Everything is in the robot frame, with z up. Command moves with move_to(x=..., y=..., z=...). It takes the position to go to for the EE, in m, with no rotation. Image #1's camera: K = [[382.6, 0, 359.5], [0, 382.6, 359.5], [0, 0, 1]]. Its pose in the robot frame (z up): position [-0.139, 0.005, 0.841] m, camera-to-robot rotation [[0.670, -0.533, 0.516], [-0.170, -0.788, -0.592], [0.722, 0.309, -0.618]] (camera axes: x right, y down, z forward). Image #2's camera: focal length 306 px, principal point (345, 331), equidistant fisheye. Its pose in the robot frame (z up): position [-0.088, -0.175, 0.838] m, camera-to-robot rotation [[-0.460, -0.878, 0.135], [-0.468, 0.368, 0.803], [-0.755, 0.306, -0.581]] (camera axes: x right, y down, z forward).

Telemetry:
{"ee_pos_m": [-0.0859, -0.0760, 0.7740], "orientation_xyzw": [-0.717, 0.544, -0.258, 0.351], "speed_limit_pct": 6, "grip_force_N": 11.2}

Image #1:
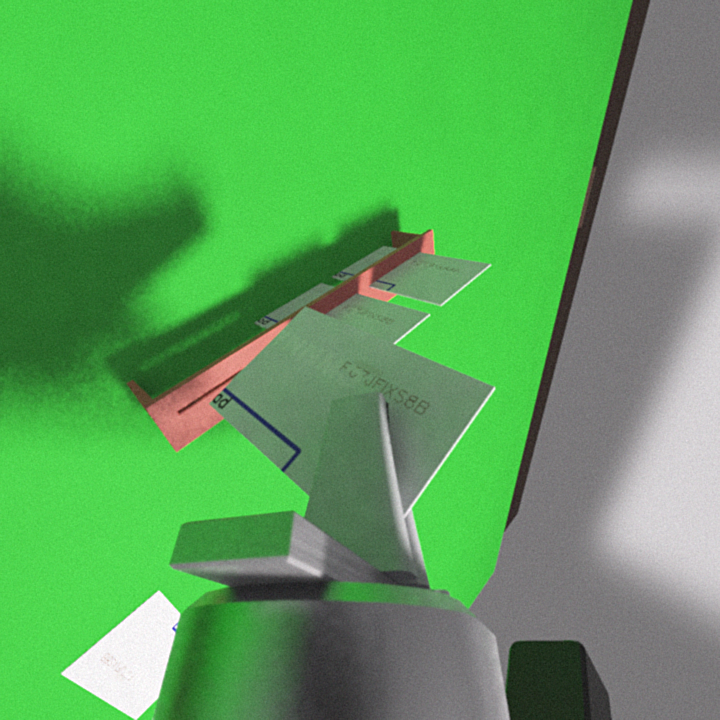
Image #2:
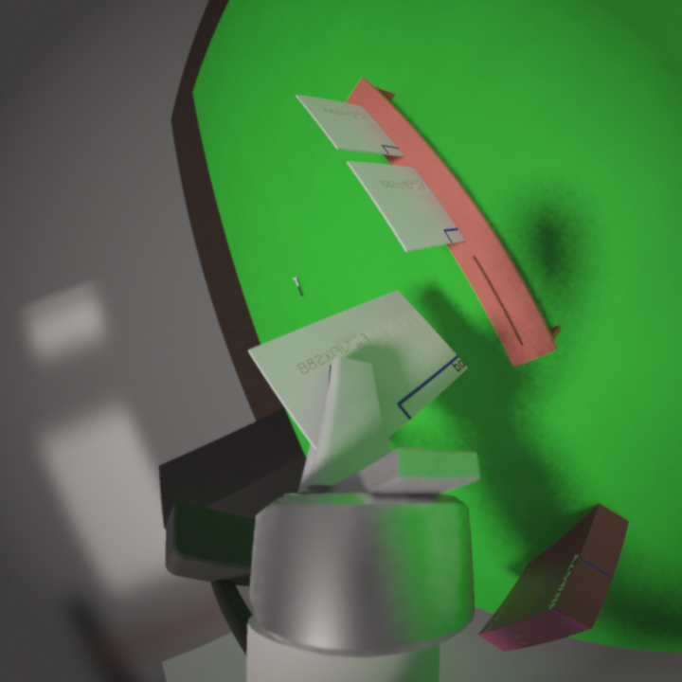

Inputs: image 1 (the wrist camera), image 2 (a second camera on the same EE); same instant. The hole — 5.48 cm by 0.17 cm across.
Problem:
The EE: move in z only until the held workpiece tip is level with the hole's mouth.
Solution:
move_to(x=-0.0859, y=-0.0760, z=0.7416)
